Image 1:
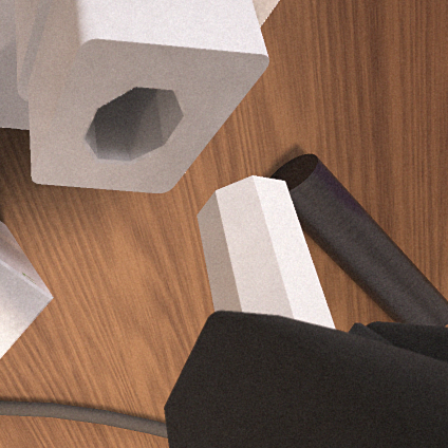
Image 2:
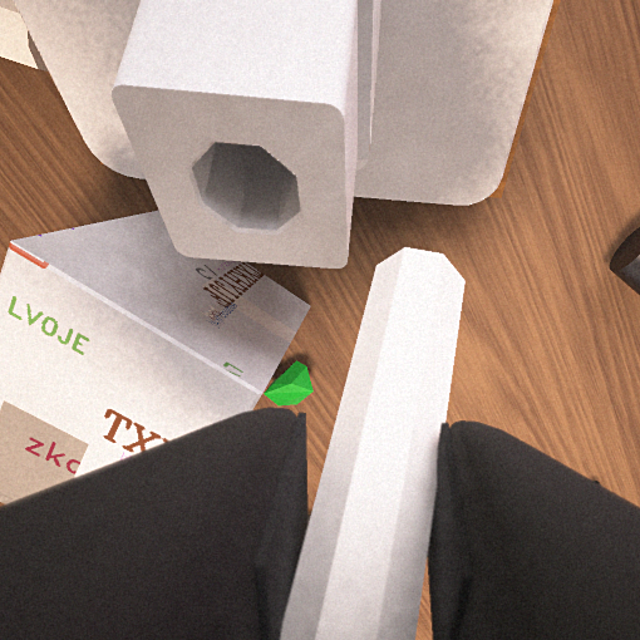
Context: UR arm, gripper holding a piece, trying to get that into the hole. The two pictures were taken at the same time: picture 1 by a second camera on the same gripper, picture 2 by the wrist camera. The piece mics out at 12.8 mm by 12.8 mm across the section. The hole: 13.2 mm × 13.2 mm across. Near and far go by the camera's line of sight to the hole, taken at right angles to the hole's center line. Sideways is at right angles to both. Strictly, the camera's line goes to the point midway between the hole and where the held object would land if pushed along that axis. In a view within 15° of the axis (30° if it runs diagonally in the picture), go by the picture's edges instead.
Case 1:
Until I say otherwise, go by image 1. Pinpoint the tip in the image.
x=242, y=209

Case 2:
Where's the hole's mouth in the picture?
x=132, y=129

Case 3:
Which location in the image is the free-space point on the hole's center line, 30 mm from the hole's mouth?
x=156, y=299

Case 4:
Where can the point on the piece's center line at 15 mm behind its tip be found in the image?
x=258, y=274

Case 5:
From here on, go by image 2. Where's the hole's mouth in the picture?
x=247, y=192

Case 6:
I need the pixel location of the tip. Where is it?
x=418, y=287

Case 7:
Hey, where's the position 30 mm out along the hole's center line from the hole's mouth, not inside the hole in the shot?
x=211, y=394

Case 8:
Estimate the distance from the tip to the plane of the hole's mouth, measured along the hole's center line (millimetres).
5.0 mm

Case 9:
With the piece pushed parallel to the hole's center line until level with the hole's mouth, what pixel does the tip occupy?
x=419, y=260

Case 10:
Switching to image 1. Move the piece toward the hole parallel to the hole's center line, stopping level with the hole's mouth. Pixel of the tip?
x=236, y=186

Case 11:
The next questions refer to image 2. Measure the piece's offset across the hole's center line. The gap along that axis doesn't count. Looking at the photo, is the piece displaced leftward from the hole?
No

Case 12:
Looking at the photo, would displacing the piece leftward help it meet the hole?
Yes

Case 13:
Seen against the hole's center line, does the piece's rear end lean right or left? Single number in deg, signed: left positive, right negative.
8

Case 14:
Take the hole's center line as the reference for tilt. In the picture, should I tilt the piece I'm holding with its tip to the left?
Yes

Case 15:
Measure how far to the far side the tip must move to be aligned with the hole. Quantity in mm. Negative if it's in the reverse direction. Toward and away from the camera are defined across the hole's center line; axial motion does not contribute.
-7.2

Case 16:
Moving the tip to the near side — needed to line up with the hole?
yes

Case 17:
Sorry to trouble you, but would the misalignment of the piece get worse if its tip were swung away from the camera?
Yes

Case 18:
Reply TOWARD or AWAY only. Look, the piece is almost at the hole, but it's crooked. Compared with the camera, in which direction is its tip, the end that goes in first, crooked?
AWAY
